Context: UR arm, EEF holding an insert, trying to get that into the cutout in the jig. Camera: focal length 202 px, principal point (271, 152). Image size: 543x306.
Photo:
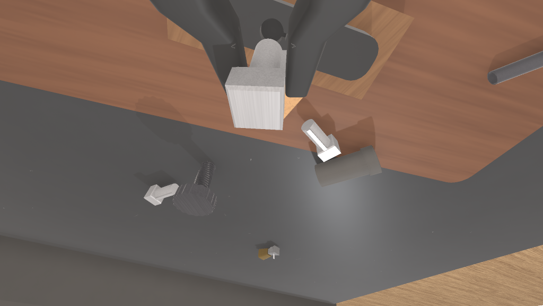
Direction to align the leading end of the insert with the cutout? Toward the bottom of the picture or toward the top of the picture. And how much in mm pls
up, 2.2 mm
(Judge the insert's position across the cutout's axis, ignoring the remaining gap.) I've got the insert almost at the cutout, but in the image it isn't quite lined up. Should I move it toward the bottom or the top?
top
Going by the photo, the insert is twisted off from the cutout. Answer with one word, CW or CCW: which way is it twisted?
CCW
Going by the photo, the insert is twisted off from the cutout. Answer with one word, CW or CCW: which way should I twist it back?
CW
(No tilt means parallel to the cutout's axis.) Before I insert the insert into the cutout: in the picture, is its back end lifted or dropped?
Dropped
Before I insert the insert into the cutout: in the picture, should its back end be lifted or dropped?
Lifted
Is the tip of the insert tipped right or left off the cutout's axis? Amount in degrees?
right, 3 deg
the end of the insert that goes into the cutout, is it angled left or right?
right
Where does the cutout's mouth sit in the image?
(271, 32)
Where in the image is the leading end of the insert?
(268, 53)
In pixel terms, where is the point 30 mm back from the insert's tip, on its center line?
(259, 94)
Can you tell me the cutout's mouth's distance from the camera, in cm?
12.9 cm
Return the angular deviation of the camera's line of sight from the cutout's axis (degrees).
12 deg
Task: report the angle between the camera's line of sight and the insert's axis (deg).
26 deg
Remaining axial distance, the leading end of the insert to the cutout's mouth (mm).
Hard to tell from nearly end-on: roughly 25 to 38 mm. A look from the side would help.
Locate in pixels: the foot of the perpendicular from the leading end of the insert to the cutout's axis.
(268, 48)
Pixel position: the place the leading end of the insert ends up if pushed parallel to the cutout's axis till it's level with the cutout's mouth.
(271, 36)
